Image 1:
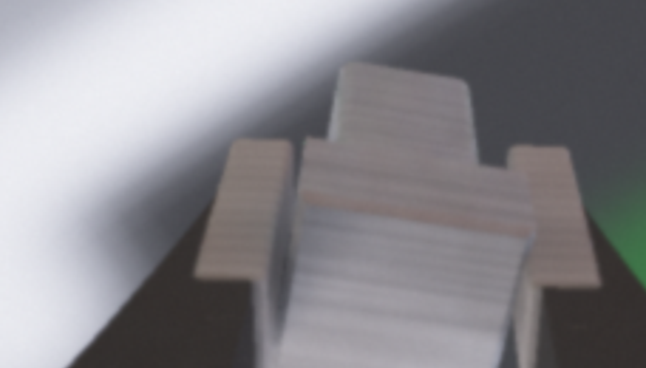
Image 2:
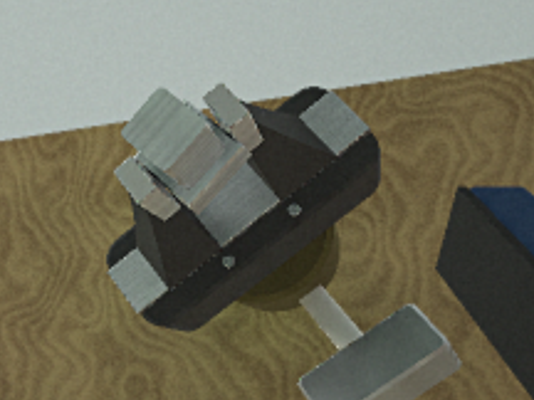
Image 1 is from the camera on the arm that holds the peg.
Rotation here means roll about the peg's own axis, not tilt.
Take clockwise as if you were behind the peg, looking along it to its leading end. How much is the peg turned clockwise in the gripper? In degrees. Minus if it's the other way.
9

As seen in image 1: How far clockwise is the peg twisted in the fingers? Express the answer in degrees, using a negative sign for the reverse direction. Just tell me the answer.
9

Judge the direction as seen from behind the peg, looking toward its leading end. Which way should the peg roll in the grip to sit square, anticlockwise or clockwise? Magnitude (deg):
9° anticlockwise
